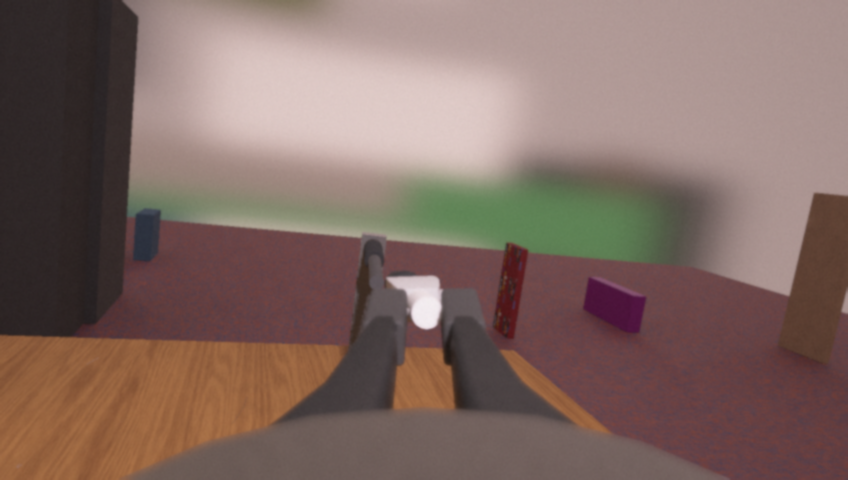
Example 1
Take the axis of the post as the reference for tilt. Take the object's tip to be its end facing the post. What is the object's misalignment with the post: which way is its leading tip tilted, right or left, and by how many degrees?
Left, 3 degrees

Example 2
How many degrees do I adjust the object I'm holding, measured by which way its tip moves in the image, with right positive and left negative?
3°

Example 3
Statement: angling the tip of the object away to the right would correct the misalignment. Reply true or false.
true

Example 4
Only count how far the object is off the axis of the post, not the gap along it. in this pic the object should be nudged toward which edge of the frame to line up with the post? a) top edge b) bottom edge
b

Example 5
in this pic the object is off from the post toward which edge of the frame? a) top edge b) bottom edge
a

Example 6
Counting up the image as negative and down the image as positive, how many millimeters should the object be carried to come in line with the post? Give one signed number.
+6.4 mm

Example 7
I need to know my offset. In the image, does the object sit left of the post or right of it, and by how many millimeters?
Right of it, 8.0 mm

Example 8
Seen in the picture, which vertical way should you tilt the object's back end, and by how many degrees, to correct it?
Down, 7°
